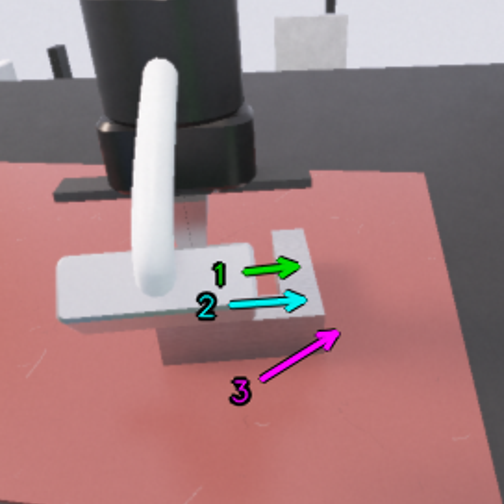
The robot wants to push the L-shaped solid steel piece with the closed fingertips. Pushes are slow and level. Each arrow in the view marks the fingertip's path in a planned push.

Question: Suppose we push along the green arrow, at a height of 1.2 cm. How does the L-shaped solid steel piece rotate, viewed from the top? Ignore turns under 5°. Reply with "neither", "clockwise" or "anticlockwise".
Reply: clockwise
